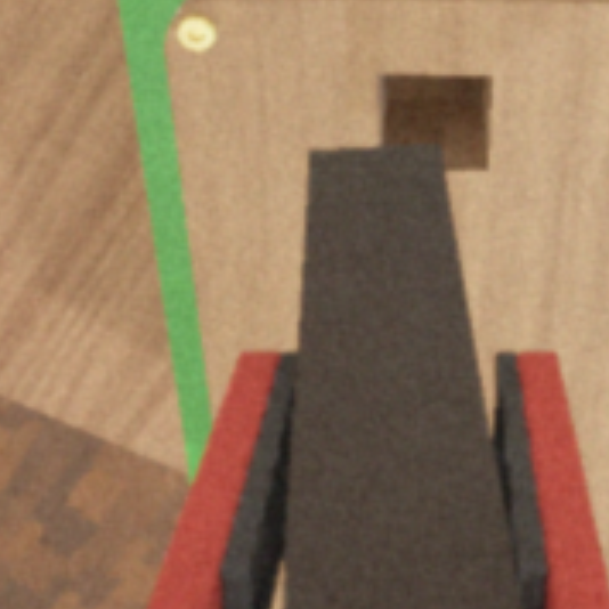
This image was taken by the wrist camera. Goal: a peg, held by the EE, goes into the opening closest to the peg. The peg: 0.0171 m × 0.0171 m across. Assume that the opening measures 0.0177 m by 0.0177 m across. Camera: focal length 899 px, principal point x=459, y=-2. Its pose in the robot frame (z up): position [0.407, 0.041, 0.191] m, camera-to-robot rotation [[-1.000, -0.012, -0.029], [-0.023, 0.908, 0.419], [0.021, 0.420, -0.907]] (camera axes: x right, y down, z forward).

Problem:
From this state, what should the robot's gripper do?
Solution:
Tilt the peg's back end 5° left, pivoting on its tip. Move the peg 7.8 mm right and 1.1 mm farther from the camera. Then push it straight in.
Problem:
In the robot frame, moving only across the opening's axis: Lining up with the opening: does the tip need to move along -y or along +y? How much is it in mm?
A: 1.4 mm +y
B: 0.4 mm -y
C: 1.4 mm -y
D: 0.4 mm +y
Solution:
A
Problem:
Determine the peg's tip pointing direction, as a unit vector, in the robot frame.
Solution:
[0.10, 0.00, -1.00]
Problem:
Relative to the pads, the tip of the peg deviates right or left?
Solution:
left
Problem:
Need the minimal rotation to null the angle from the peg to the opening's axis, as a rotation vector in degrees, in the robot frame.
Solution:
[0, 5, 0]
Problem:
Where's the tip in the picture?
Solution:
x=376, y=199
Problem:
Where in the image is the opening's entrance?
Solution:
x=434, y=124
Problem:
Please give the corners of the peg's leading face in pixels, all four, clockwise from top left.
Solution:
x=308, y=149, x=440, y=143, x=439, y=246, x=314, y=253
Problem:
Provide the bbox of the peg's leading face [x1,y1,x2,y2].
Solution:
[308, 143, 440, 253]
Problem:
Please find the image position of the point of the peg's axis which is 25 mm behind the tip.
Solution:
x=384, y=342
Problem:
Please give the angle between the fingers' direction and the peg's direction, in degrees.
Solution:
14
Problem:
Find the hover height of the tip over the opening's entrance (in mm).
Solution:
20.9
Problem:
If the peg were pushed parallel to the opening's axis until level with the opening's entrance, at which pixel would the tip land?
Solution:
x=384, y=115
